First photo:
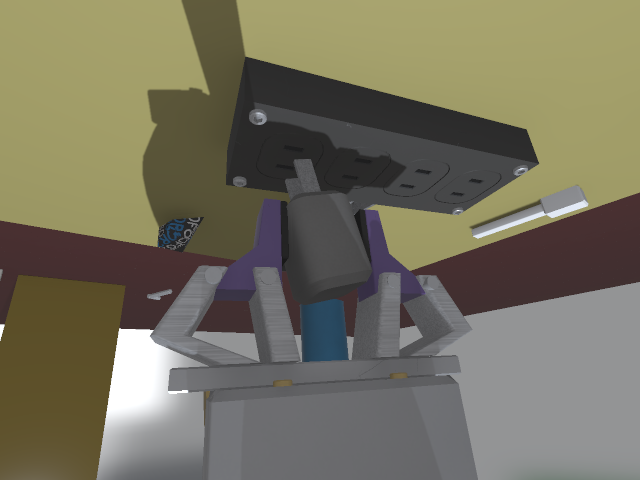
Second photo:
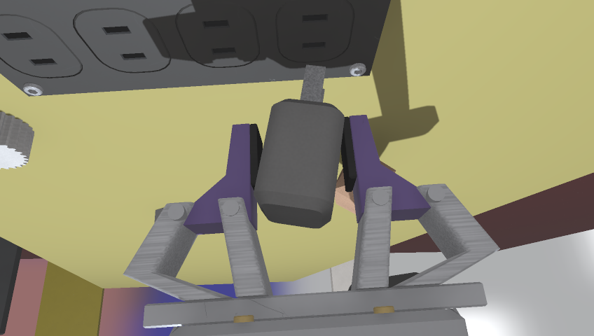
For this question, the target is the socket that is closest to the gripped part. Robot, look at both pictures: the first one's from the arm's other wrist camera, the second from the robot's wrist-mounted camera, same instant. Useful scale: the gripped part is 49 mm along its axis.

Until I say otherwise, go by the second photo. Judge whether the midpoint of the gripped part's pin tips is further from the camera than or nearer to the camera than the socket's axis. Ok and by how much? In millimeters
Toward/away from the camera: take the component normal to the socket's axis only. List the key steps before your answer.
The second photo: tip at (315, 77), socket at (314, 32)
The first photo: tip at (297, 169), socket at (289, 158)
Let g be the gap along the axis, d the offset away from the second photo's camera, and s the offset to the right in the second photo
s ≈ -0.9 mm
In the second photo it looks 14.4 mm out along the axis: 0.76 g + 0.65 d = 14.4
In the first photo it looks 4.0 mm out along the axis: 0.81 g - 0.58 d - 0.12 s = 4.0
Solving: g = 11.2 mm, d = 9.0 mm
Answer: 9.0 mm further
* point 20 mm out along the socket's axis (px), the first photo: (290, 201)
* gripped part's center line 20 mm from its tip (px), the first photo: (311, 217)
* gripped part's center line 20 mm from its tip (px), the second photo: (307, 130)
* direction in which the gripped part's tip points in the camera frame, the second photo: [0.16, -0.92, 0.36]
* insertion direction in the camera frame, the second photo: [-0.06, -0.93, 0.37]
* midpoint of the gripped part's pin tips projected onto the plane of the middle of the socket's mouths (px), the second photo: (313, 50)
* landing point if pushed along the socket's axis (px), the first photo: (295, 145)
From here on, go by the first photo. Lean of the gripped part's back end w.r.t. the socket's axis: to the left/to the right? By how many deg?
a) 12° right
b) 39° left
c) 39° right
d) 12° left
a
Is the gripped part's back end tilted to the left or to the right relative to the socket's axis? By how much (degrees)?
12° right
